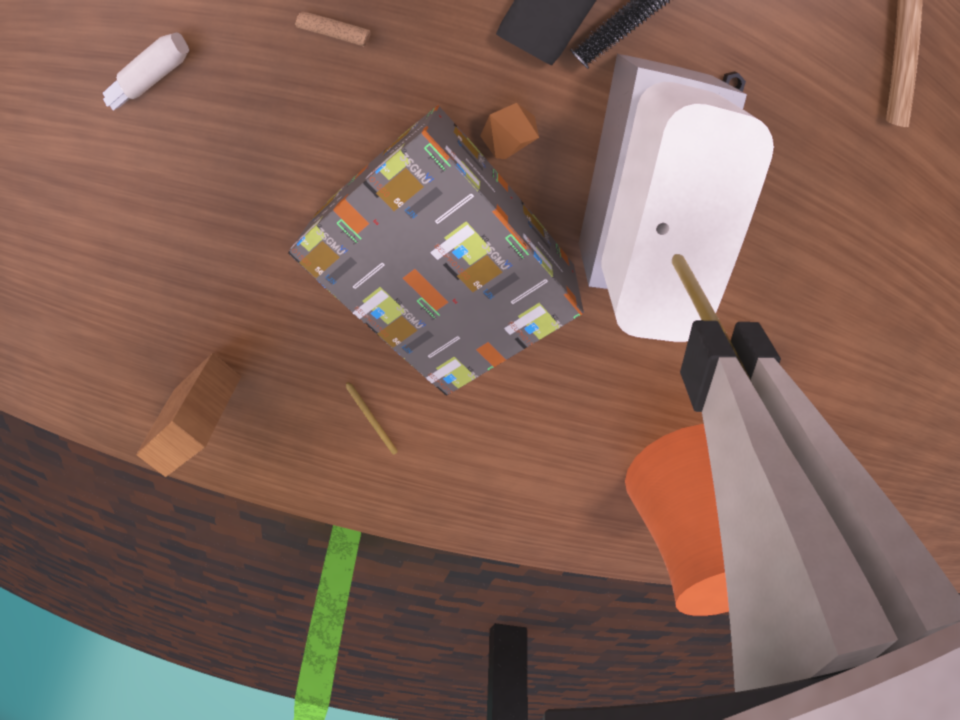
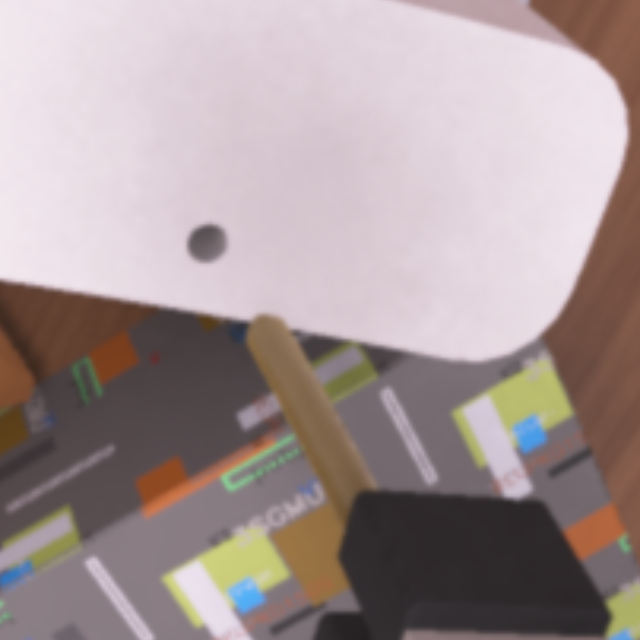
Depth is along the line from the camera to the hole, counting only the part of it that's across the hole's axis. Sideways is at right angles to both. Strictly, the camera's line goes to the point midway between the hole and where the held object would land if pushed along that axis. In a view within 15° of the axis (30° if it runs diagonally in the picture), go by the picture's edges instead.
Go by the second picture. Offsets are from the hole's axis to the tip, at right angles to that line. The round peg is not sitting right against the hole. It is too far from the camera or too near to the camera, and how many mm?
Too far from the camera, by 0.6 mm.
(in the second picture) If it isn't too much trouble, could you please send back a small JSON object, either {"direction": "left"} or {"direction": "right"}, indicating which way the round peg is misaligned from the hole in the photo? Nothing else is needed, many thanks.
{"direction": "right"}
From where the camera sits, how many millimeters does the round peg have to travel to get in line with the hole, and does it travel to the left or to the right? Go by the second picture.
0.8 mm, to the left
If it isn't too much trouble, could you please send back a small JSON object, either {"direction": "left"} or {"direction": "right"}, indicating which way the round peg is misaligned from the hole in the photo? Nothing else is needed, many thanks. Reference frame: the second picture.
{"direction": "right"}
